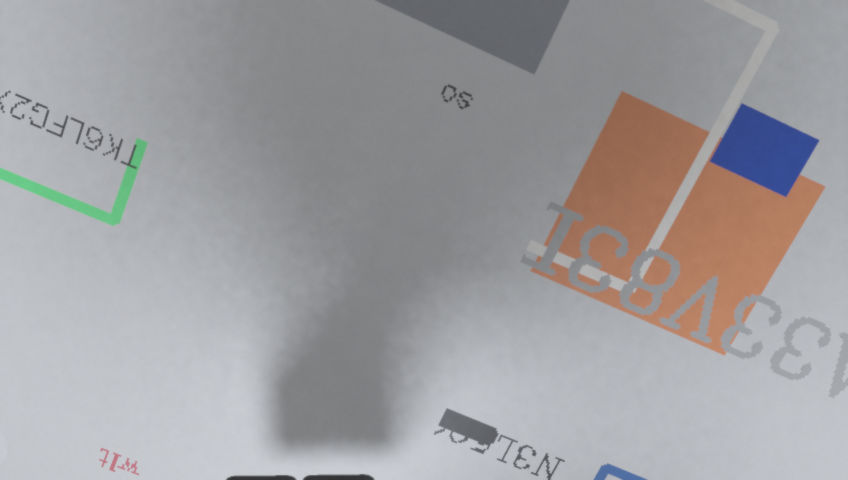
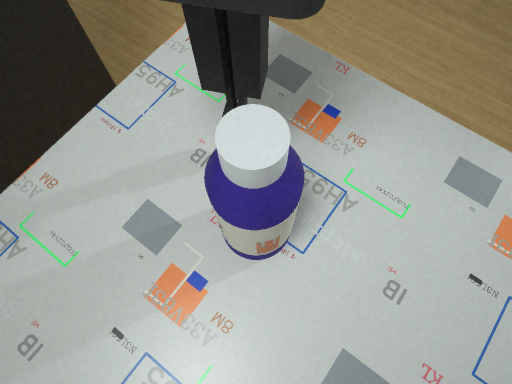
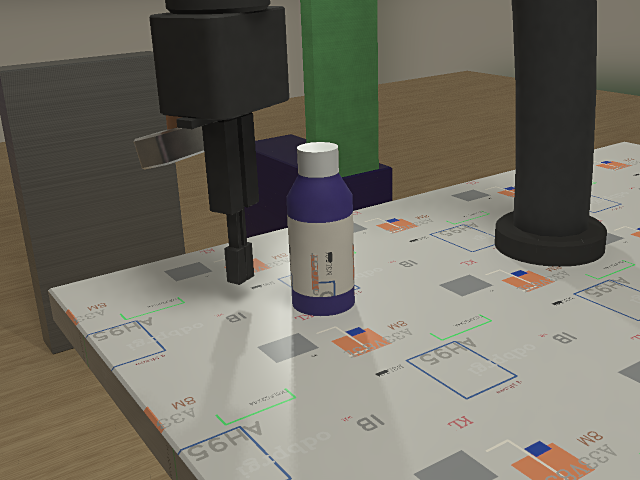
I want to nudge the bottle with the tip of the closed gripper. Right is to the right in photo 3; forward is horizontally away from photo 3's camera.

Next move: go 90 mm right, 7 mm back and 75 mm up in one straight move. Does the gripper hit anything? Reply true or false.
true
